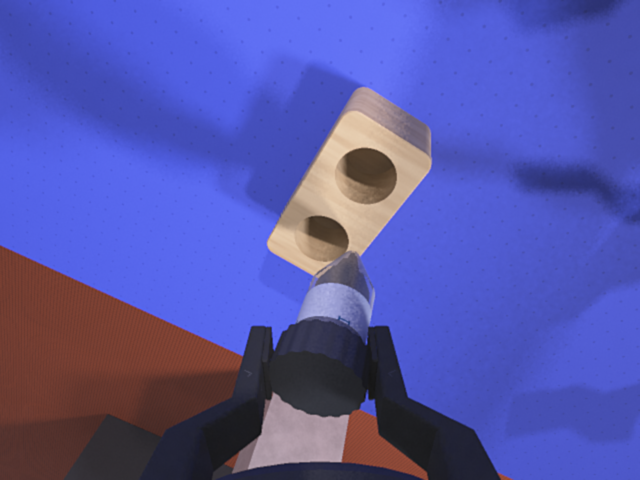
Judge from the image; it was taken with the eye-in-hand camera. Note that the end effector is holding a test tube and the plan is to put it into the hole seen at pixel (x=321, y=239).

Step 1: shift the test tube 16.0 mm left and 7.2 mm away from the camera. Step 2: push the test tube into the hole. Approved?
Yes. It's already straight, so go ahead.
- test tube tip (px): [352, 256]
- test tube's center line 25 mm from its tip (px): [341, 293]
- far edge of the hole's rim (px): [315, 260]
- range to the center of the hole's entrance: 21.5 cm
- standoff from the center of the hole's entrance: 15.5 mm
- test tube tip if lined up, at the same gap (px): [314, 258]
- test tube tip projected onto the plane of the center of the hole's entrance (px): [356, 237]
